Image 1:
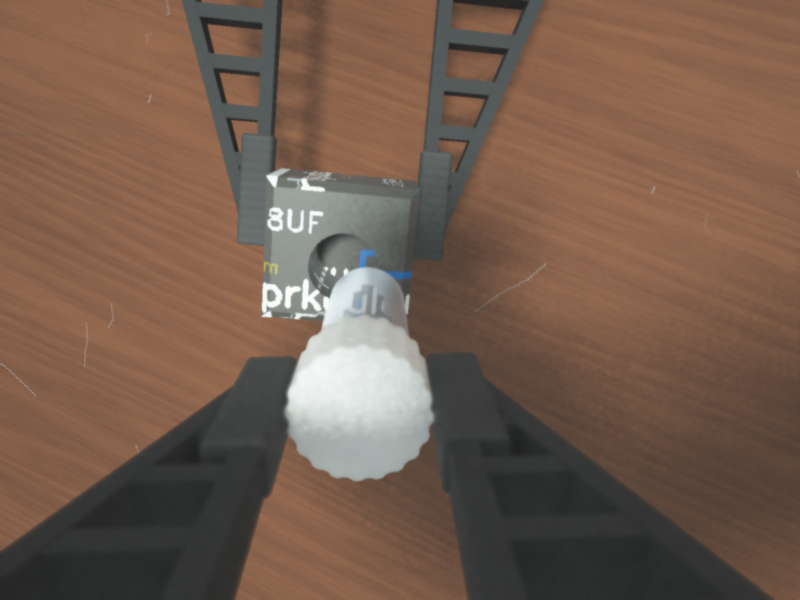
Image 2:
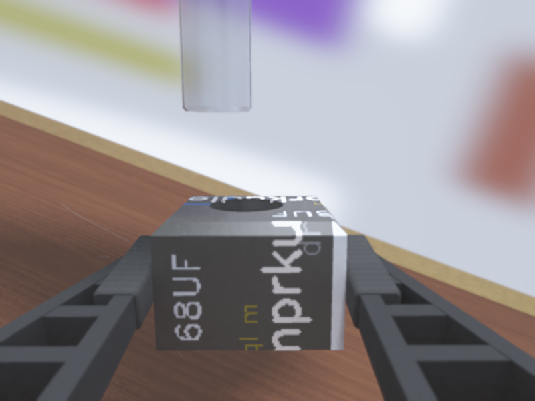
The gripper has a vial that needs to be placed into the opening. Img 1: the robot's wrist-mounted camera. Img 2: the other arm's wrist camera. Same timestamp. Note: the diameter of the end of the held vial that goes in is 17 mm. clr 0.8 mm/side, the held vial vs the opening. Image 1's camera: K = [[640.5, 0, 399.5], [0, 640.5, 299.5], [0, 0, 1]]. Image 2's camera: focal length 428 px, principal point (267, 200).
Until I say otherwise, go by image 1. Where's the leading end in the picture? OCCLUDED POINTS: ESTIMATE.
(367, 302)
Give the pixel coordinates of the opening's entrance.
(343, 268)
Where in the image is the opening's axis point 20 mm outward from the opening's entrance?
(338, 287)
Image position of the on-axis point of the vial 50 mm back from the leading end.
(361, 391)
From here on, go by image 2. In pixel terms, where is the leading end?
(217, 111)
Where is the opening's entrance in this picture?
(246, 204)
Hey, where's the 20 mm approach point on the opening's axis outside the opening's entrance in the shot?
(245, 123)
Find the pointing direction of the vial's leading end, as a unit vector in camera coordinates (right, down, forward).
[0.00, 0.99, 0.17]
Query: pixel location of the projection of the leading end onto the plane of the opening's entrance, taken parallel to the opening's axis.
(219, 203)
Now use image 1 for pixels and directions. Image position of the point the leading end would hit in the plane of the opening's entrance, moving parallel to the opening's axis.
(369, 278)
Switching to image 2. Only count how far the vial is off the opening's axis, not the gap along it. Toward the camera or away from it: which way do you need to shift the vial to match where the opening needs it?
Toward
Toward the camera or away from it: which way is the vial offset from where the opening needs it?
Away
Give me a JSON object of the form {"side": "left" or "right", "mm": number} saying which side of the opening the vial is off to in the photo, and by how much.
{"side": "left", "mm": 6.8}
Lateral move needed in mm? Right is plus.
6.8 mm
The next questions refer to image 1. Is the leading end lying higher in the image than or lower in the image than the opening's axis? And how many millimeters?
lower, 2.9 mm
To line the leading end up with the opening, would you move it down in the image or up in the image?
up
